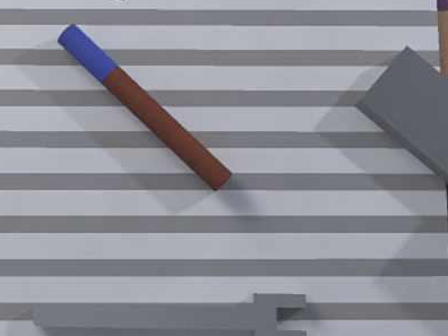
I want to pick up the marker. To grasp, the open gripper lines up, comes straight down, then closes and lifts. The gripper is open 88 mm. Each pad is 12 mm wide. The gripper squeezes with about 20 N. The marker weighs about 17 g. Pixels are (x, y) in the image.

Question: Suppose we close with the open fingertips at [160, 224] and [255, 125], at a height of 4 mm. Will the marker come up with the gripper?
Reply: Yes.
